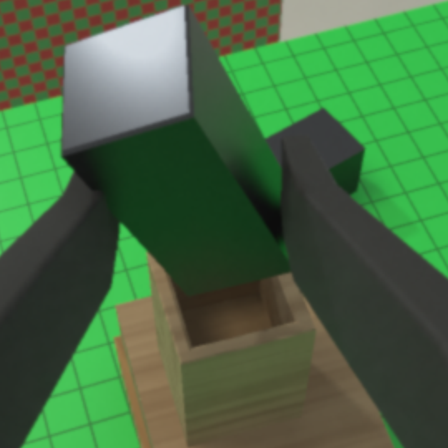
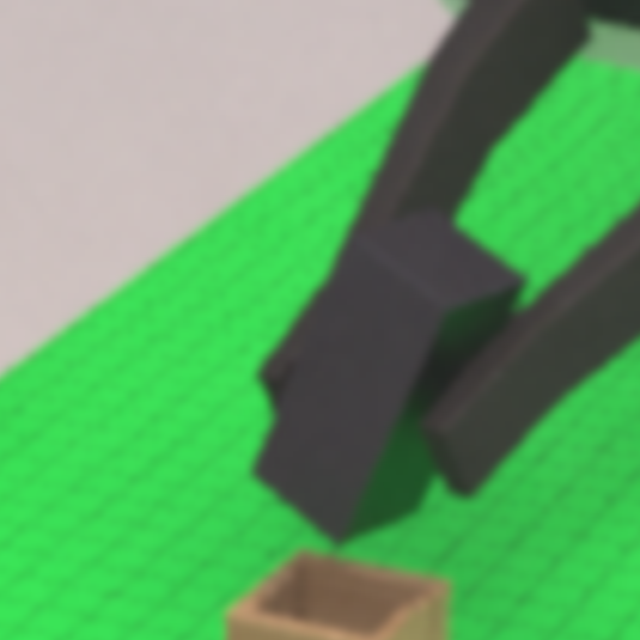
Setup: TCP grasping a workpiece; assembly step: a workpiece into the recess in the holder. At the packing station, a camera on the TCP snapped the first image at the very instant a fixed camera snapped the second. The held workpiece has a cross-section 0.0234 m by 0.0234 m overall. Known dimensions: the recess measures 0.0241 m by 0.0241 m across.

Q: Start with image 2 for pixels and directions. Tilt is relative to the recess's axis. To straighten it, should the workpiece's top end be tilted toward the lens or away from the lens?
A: Away from the lens, 10 degrees.
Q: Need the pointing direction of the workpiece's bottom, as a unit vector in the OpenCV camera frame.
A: [-0.21, 0.72, 0.67]
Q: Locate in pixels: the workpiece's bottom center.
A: (332, 496)
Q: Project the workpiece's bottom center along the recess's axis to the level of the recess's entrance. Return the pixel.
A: (329, 593)
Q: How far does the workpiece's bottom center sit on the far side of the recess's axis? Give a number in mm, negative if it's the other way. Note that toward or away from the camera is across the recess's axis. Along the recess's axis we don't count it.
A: +1.2
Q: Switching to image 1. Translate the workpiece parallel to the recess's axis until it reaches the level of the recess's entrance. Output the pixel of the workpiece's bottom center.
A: (237, 288)
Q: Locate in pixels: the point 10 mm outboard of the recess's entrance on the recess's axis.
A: (229, 264)
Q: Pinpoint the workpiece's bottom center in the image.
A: (238, 237)
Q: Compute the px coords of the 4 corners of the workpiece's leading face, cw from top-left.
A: (188, 206), (284, 180), (293, 271), (191, 294)
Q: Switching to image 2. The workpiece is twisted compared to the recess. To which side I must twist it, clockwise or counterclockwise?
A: Counterclockwise
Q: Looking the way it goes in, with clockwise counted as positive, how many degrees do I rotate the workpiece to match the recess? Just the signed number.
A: -14
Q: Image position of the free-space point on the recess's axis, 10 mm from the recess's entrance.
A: (339, 548)
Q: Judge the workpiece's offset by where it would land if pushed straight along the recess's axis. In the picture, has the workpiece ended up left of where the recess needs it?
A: Yes
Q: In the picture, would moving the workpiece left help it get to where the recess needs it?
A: No
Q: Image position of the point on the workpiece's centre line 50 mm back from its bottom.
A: (431, 276)
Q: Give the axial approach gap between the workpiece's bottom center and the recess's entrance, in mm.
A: 20.2 mm
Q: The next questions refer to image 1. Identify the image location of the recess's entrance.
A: (228, 289)
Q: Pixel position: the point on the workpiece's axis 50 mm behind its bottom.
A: (136, 94)
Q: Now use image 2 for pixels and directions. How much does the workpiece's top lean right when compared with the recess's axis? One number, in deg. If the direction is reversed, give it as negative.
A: +19
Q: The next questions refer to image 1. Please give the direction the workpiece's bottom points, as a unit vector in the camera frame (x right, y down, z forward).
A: [0.38, 0.42, 0.82]
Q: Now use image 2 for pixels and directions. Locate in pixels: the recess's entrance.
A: (337, 595)
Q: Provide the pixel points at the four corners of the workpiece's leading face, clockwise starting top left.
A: (251, 476), (327, 447), (412, 515), (336, 547)
